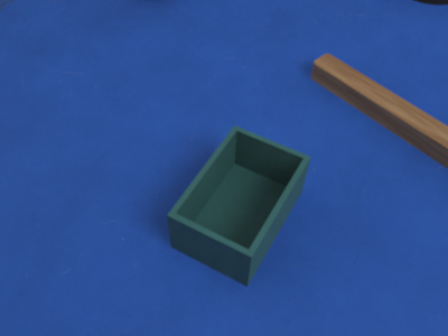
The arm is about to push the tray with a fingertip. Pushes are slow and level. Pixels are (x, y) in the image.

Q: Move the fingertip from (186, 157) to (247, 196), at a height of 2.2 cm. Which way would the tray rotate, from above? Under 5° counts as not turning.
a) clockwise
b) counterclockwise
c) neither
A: a

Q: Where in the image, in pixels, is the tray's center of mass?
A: (240, 205)

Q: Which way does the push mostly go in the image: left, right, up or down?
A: right
